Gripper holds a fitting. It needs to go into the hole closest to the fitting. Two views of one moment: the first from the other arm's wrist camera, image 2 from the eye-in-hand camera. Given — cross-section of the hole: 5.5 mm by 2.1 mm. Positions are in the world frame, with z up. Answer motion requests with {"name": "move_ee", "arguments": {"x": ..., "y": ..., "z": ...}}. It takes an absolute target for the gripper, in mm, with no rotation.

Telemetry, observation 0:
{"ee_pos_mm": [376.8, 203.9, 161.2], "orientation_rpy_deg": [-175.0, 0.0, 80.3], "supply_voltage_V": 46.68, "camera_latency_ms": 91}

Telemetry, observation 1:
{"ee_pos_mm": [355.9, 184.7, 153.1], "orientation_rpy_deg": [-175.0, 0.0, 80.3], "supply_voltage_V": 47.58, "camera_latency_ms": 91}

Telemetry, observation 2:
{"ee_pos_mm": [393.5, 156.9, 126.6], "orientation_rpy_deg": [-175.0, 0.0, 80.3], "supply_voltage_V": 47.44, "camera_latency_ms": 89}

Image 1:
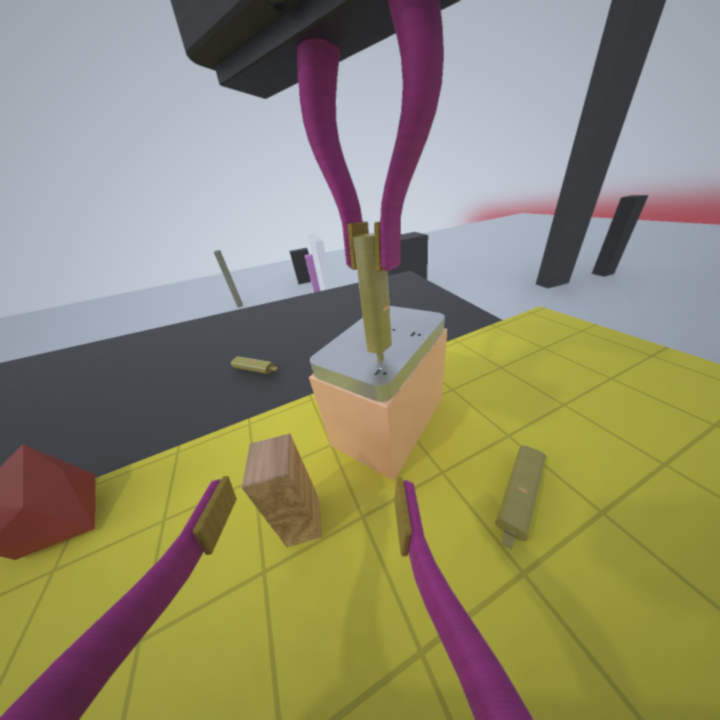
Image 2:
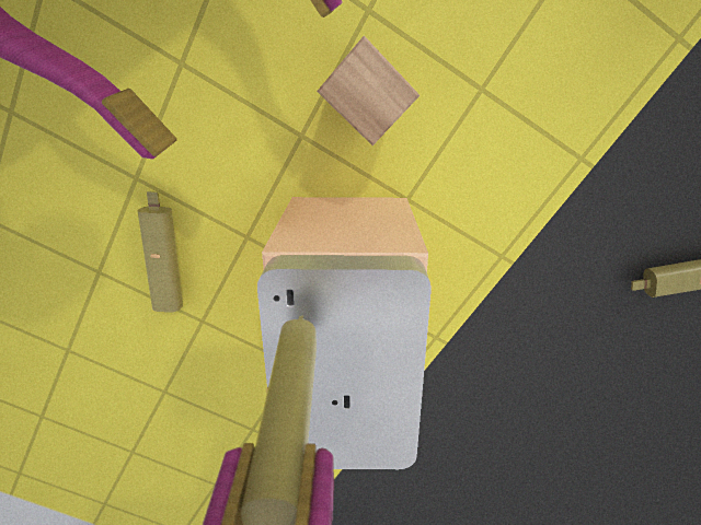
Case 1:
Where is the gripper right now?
[393.5, 156.9, 126.6]
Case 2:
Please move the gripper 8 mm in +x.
{"name": "move_ee", "arguments": {"x": 401.5, "y": 156.9, "z": 126.6}}
